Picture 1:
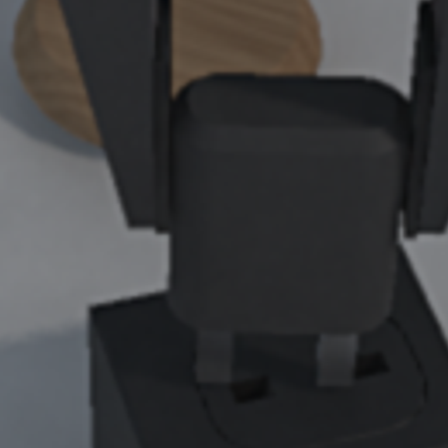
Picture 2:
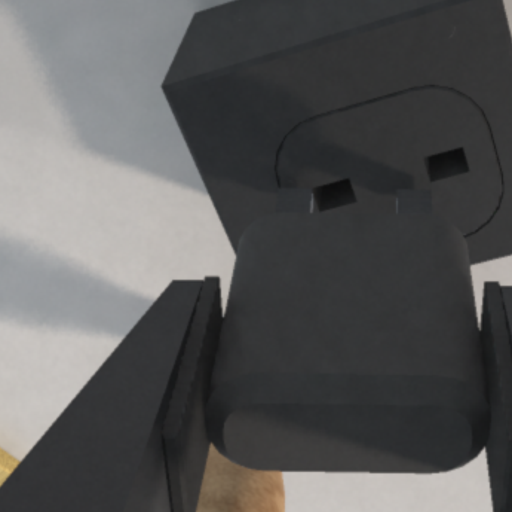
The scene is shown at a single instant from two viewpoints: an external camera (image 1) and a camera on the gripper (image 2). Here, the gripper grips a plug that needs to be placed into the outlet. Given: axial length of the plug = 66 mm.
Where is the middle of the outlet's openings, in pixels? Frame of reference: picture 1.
[309, 377]
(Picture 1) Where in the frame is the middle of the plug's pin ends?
[274, 377]
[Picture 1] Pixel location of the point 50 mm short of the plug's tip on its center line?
[287, 173]
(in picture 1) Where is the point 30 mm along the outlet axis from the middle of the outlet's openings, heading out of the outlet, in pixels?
[318, 257]
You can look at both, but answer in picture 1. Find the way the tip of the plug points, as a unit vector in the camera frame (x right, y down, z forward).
[0.00, 0.54, 0.84]
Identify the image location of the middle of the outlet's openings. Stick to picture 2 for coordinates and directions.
[389, 180]
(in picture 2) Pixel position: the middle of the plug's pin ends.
[354, 196]
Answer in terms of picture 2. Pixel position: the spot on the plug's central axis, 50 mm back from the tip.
[349, 365]
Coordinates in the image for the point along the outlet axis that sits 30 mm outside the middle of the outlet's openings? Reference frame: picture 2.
[391, 265]
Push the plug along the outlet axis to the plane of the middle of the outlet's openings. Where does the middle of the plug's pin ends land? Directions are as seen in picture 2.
[354, 191]
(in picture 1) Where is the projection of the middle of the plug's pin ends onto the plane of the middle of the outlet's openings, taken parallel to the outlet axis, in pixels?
[273, 386]
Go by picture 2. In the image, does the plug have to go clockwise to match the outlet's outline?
No.
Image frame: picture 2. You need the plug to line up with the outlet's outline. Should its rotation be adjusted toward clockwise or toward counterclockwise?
It should be adjusted toward counterclockwise.
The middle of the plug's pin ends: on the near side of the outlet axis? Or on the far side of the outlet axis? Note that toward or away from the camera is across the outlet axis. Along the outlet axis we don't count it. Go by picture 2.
far side
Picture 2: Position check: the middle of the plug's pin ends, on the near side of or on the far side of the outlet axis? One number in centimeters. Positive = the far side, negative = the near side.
+0.24
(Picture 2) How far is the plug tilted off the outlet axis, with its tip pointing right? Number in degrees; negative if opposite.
0
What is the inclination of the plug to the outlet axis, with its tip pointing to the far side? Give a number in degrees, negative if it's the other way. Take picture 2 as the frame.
-1
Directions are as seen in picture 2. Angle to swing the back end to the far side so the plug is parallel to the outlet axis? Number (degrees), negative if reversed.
-1
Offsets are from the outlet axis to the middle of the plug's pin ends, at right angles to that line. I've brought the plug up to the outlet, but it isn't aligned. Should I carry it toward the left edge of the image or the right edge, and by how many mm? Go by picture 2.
The right edge, 6.5 mm
